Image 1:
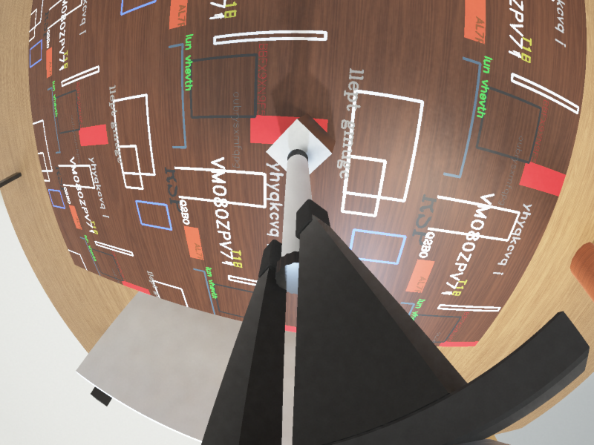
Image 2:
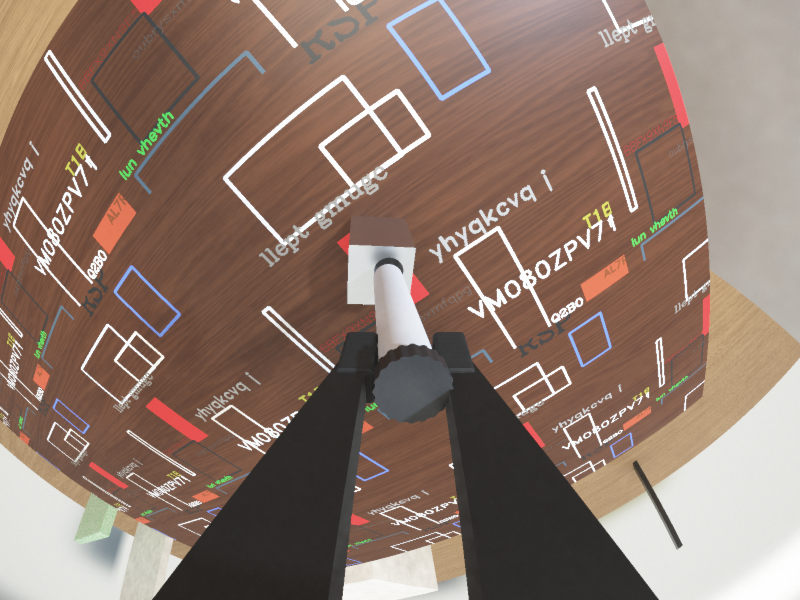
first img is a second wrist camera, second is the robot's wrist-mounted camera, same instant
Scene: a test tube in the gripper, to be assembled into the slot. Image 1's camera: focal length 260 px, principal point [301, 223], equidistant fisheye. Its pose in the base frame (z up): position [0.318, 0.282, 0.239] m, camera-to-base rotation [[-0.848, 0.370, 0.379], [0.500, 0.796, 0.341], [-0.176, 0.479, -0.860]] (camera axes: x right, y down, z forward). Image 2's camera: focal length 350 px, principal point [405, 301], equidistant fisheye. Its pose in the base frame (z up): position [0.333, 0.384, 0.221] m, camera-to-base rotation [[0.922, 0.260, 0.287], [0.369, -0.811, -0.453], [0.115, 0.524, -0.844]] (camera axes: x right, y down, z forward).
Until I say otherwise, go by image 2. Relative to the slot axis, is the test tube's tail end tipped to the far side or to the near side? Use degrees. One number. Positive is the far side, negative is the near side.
-14
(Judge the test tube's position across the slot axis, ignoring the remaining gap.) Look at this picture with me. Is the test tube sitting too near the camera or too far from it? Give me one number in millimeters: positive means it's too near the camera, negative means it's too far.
+1.9 mm
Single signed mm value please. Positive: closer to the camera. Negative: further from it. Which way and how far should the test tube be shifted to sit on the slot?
-1.9
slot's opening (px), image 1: [297, 159]
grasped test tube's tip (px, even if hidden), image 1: [297, 163]
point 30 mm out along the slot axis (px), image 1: [289, 171]
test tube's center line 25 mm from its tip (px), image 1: [297, 179]
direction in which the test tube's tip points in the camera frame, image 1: [-0.02, -0.60, 0.80]
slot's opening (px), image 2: [388, 271]
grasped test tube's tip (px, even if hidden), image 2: [388, 278]
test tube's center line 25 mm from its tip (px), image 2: [391, 291]
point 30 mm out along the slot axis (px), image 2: [393, 299]
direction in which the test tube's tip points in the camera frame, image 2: [-0.10, -0.31, 0.95]
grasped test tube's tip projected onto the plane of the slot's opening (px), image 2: [386, 268]
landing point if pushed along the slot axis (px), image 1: [300, 159]
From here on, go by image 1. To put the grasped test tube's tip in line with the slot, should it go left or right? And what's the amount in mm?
left, 2.1 mm
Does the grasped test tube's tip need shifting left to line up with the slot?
yes
